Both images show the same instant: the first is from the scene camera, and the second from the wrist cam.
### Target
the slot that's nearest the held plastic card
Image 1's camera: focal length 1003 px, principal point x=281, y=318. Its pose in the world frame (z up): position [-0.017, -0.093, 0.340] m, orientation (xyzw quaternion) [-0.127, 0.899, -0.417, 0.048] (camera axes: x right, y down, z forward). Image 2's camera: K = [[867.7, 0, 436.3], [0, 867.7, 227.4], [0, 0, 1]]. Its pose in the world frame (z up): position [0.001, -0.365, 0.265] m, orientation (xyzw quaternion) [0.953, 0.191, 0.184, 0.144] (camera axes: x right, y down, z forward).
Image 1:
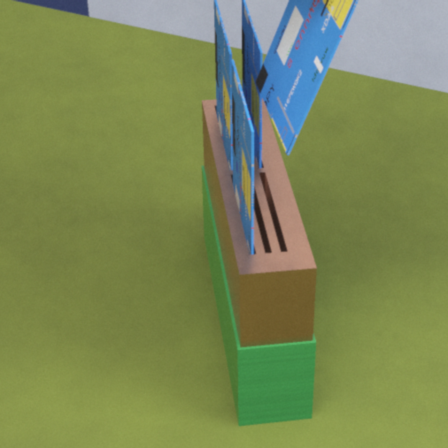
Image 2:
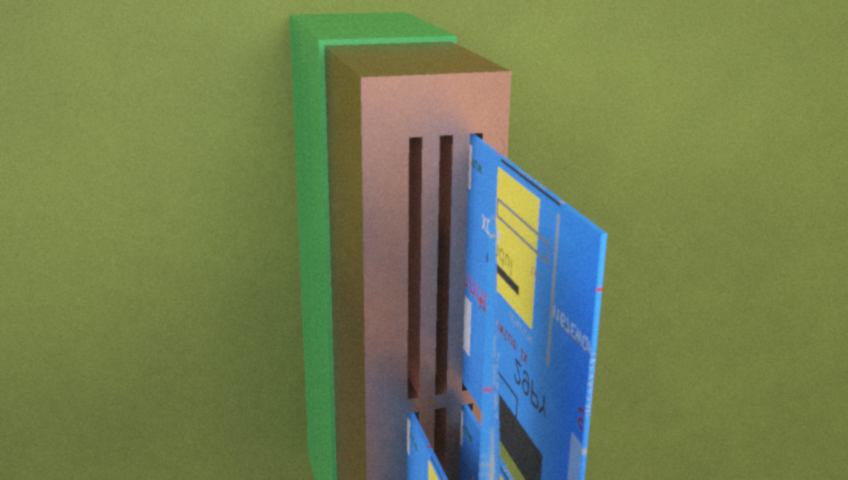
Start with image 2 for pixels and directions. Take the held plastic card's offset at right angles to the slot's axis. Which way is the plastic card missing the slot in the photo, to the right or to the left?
It's missing it to the right.
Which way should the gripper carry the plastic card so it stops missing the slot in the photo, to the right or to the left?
It should carry it to the left.
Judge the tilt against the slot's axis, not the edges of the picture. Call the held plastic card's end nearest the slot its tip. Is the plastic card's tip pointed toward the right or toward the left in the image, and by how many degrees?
Toward the right, 21°
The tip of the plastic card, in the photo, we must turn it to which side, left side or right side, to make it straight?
left
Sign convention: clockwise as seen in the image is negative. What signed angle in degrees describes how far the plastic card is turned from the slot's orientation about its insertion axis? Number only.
3
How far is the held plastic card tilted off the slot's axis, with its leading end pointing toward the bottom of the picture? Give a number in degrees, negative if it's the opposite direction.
0
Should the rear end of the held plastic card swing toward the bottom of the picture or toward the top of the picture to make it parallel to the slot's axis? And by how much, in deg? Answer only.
0°
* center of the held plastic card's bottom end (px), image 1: x=271, y=117
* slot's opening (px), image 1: x=272, y=210
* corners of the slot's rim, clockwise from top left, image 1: x=259, y=172, x=265, y=172, x=287, y=251, x=280, y=252
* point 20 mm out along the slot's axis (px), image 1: x=273, y=166
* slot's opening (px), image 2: x=414, y=275
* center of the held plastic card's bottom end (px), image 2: x=495, y=379
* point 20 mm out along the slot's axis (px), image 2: x=445, y=320
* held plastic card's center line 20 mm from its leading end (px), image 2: x=494, y=460
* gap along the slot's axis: 4.14 cm
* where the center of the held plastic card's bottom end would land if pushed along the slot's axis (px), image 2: x=420, y=273
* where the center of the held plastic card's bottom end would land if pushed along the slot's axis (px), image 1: x=269, y=210
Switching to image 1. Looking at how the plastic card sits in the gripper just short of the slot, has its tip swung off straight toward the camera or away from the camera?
Its tip has swung 5° toward the camera.
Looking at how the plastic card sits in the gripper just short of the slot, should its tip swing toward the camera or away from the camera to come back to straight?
Its tip should swing 5° away from the camera.
